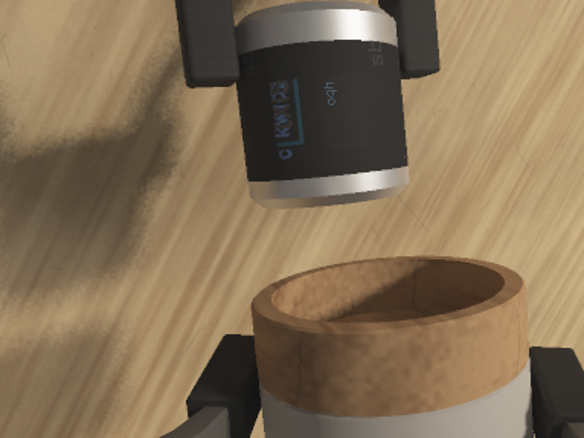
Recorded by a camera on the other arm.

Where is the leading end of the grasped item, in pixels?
(331, 198)
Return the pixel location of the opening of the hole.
(387, 284)
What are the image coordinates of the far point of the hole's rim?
(381, 260)
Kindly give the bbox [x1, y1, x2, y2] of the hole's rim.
[271, 259, 504, 323]
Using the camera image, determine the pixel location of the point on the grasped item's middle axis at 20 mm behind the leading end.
(321, 98)
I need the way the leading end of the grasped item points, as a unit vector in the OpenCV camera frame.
[0.09, 0.99, 0.11]
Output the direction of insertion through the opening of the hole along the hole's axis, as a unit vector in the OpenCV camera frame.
[0.08, 0.99, 0.11]
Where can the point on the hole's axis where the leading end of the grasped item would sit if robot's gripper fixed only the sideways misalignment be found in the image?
(381, 203)
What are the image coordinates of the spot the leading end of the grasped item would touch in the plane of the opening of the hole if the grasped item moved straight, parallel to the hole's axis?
(337, 266)
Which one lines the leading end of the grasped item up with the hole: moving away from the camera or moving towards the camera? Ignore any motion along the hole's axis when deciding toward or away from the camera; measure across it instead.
Towards
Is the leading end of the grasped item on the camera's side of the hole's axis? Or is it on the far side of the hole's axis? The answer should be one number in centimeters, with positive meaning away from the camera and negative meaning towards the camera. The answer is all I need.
1.85
